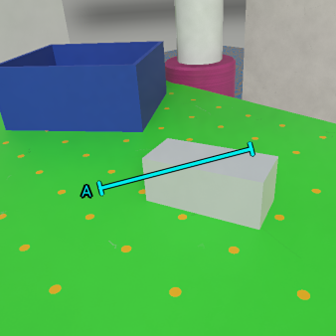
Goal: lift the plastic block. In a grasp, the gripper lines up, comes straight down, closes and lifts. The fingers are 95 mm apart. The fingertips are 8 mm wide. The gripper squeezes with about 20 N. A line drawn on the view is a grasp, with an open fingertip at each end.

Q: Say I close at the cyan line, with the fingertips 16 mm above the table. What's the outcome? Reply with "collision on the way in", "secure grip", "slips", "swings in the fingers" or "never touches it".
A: secure grip
